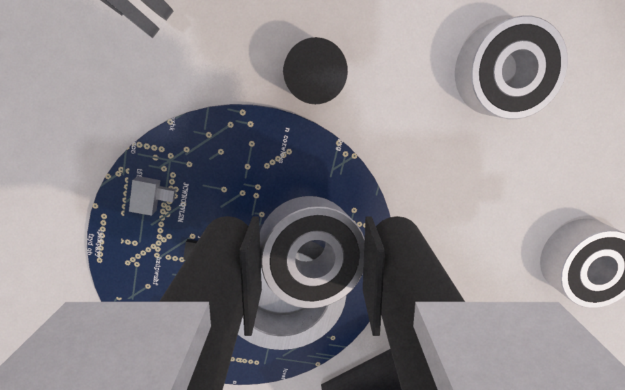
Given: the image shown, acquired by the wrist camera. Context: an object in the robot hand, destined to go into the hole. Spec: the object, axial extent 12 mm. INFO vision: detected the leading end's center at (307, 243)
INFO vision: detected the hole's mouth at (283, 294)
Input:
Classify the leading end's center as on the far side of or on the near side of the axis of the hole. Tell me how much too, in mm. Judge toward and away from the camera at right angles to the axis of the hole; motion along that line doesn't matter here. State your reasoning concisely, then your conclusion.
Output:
Leading end at (307, 243), hole at (283, 294)
Gap along the axis ≈ 4.4 mm
Pushed straight in, it lands at (306, 238)
Its miss has a component of 54.2 px to the near side
Scale that way ≈ 2.99 px/mm
Offset = 54.2 / 2.99 = 18.1 mm
Answer: Near side, 18.1 mm
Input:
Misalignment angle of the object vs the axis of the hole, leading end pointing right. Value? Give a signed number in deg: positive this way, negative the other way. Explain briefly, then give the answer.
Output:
Leading end at (307, 243)
10 mm back along its center line: (314, 256)
If it were straight, that would be at (309, 258)
The difference has a component of 4.6 px right
At about 3.75 px/mm, that's 4.6 / 3.75 = 1.2 mm
Its tail end leans asin(1.2 / 10) = 7° that way, so its leading end points left
Answer: -7
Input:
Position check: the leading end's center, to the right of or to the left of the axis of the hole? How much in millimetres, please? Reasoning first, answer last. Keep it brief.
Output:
Leading end at (307, 243), hole at (283, 294)
Gap along the axis ≈ 4.4 mm
Pushed straight in, it lands at (306, 238)
Its miss has a component of 27.5 px right
Scale that way ≈ 3.29 px/mm
Offset = 27.5 / 3.29 = 8.4 mm
Answer: Right, 8.4 mm
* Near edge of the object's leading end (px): (303, 196)
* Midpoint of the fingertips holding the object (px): (312, 254)
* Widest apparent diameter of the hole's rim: 94 px
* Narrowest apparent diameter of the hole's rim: 83 px
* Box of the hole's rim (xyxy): [235, 251, 329, 335]
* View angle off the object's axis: 22°
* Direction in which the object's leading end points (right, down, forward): [-0.19, -0.23, 0.95]
